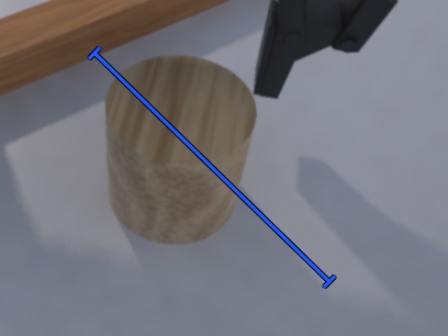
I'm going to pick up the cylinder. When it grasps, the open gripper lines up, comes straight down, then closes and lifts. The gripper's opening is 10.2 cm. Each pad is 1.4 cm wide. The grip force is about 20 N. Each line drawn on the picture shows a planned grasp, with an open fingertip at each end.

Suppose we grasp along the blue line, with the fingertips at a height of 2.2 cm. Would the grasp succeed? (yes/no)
yes
